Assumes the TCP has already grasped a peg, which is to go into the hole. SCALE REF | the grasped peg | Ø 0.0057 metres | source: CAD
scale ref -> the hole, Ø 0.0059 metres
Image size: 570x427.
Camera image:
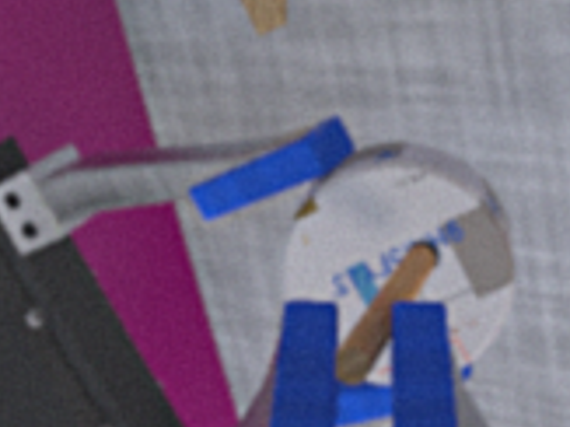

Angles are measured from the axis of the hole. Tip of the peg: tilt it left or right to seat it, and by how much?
Left by 9°
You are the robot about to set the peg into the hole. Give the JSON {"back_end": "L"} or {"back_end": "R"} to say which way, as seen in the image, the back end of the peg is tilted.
{"back_end": "L"}
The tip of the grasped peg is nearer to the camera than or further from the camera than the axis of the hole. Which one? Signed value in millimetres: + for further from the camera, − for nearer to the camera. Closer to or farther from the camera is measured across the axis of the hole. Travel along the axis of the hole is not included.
-2
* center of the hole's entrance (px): (423, 255)
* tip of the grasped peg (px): (420, 260)
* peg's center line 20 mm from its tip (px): (395, 297)
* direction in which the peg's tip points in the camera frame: [0.27, -0.31, 0.91]
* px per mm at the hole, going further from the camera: 5.1
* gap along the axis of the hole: 10 mm
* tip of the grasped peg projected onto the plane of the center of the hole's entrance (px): (422, 243)
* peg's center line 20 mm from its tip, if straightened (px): (414, 299)
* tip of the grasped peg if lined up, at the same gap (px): (420, 273)
